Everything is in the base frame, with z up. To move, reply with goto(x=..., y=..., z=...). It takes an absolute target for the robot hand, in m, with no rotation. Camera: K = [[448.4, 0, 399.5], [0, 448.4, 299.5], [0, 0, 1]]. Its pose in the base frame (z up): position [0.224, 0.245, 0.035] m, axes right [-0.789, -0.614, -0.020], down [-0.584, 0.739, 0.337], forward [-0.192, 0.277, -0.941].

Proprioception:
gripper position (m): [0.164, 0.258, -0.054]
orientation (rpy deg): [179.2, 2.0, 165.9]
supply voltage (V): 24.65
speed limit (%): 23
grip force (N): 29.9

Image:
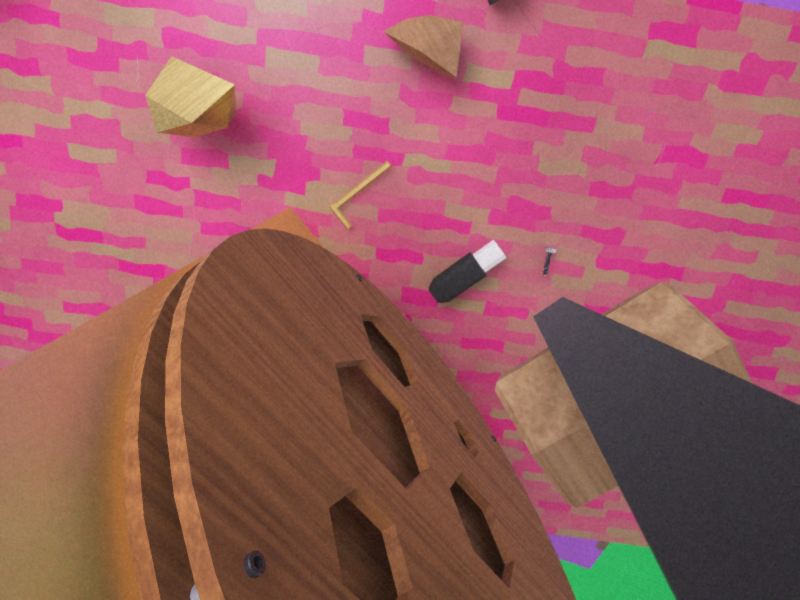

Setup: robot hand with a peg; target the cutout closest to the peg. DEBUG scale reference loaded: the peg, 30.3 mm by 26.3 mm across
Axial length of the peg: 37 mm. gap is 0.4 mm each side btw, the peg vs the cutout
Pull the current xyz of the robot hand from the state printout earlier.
[0.164, 0.258, -0.054]

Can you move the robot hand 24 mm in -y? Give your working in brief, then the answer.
Now at [0.164, 0.258, -0.054]
Move by [0.000, -0.024, 0.000]
x: 0.164 + 0.000 = 0.164
y: 0.258 - 0.024 = 0.234
z: -0.054 + 0.000 = -0.054
Answer: goto(x=0.164, y=0.234, z=-0.054)

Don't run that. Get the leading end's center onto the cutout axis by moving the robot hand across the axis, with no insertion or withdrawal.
goto(x=0.158, y=0.259, z=-0.056)
